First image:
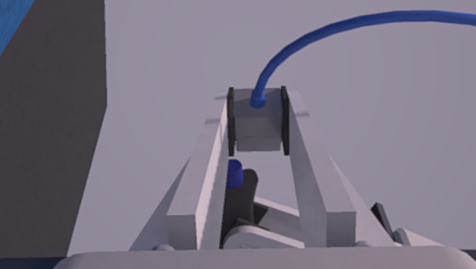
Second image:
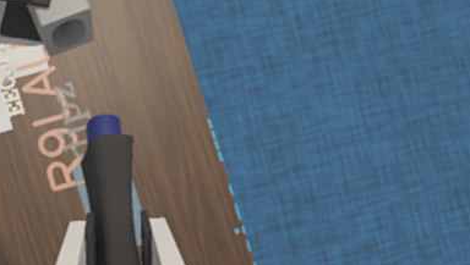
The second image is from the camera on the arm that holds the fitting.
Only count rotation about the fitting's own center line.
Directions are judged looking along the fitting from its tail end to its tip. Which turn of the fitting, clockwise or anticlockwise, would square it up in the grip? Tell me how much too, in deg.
anticlockwise, 12.5 degrees
